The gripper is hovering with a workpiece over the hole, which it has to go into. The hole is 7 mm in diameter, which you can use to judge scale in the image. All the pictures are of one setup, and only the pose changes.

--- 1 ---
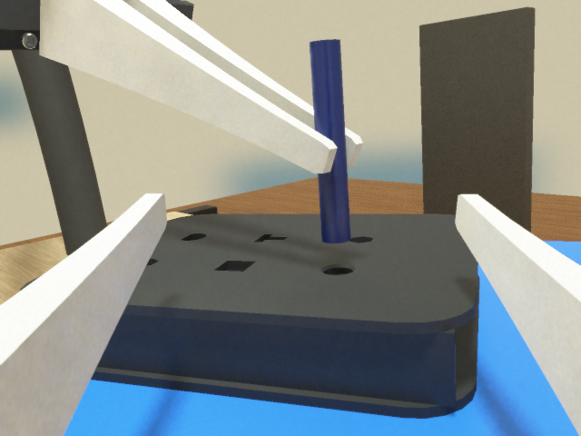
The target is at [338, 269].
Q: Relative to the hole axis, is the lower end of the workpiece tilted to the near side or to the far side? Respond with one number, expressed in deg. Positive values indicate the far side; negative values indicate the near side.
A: 0.0
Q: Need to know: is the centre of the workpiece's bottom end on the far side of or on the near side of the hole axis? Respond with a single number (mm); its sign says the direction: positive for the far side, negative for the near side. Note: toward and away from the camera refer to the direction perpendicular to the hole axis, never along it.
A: 0
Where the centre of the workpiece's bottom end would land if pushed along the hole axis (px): [338, 269]

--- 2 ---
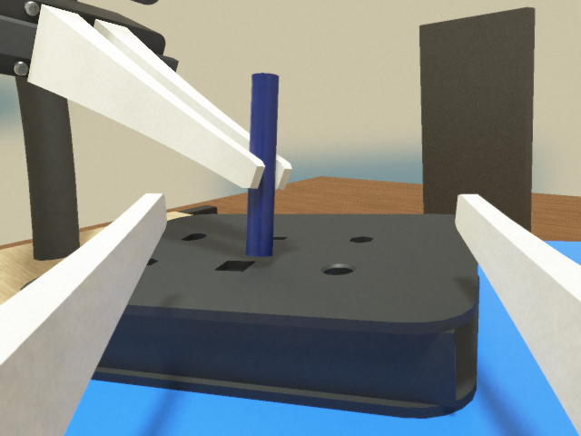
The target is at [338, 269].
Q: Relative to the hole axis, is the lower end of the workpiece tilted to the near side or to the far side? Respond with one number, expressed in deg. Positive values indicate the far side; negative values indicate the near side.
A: -10.2
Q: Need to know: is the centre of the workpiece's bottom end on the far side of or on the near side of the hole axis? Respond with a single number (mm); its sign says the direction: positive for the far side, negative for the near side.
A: 8
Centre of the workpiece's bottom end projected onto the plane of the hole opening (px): [259, 264]

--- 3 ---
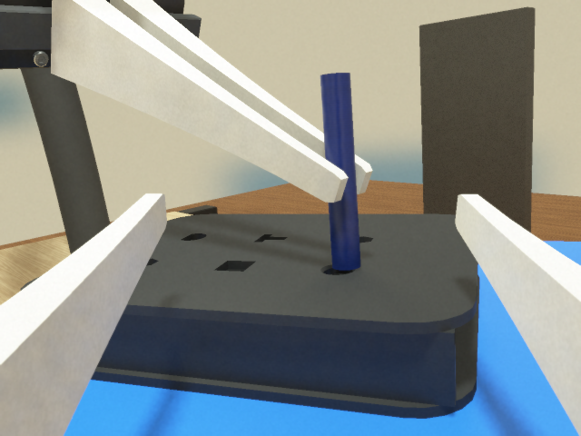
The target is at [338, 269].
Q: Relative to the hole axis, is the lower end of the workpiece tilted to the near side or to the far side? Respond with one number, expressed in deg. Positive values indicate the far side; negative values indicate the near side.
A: -3.1
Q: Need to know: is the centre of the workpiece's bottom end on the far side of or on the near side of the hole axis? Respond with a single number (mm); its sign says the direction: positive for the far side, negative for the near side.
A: 1
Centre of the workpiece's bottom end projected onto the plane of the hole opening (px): [346, 267]

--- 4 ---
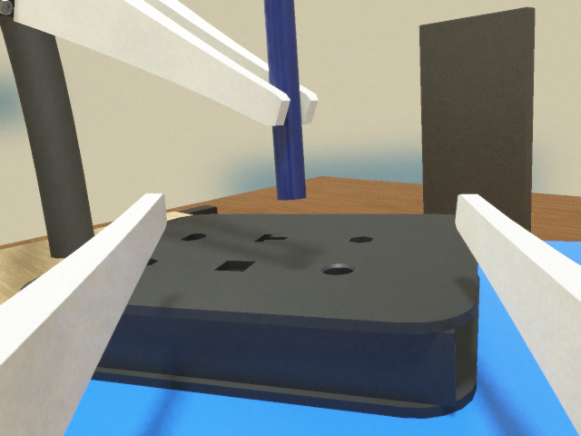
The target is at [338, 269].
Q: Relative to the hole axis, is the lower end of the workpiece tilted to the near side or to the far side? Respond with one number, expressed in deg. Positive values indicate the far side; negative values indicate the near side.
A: -5.4
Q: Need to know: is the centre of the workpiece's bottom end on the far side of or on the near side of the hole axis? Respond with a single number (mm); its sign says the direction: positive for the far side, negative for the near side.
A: 0
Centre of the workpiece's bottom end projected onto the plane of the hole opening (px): [297, 271]

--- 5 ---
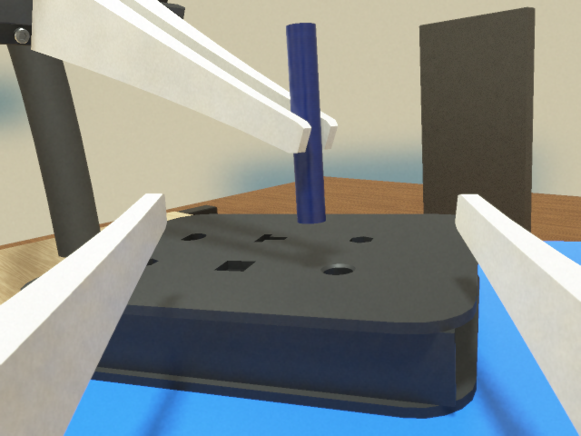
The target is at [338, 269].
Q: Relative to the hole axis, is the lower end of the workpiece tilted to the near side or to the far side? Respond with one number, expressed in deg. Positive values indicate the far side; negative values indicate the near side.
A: -2.8
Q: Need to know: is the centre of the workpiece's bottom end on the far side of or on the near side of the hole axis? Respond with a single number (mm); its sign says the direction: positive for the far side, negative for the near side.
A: 2
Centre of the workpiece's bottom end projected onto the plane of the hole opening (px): [314, 267]

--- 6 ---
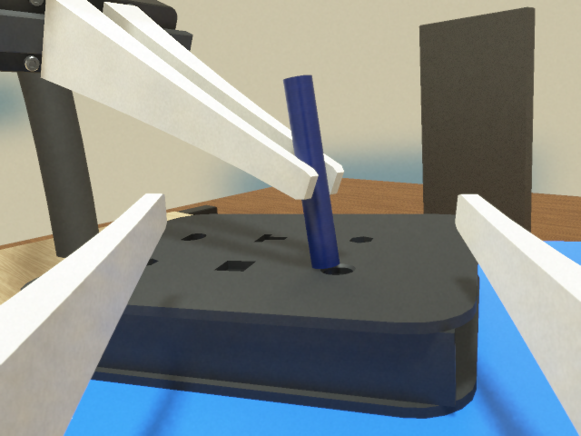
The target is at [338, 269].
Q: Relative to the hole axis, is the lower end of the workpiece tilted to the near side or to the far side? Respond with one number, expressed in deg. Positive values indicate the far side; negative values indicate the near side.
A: -4.2
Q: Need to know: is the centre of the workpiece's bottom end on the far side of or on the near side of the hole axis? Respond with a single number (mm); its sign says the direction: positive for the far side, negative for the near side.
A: 2
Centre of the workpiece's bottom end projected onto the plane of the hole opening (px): [326, 267]

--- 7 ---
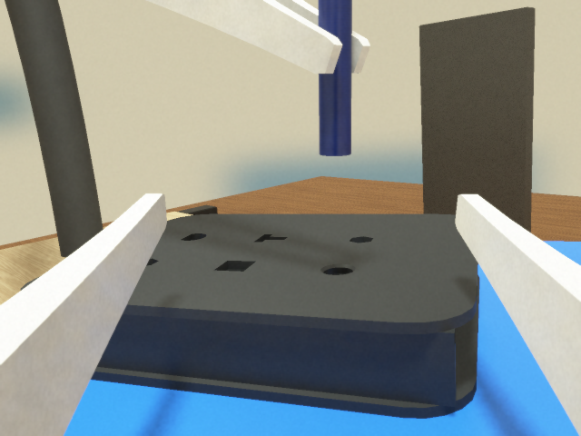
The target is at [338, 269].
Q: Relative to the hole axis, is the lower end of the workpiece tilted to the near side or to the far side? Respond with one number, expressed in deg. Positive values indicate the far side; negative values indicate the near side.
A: 1.9
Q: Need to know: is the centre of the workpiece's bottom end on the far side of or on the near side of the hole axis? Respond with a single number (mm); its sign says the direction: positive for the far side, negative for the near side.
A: -7
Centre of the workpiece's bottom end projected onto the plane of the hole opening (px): [342, 279]

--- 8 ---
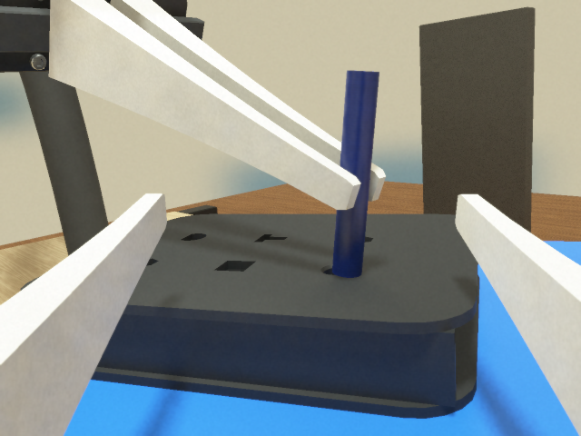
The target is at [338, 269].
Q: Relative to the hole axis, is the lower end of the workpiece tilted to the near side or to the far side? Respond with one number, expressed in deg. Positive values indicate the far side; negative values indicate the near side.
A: 2.4
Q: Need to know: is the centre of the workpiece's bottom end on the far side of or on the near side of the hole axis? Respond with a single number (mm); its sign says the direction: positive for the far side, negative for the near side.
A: -4
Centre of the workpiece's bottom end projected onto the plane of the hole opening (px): [347, 274]
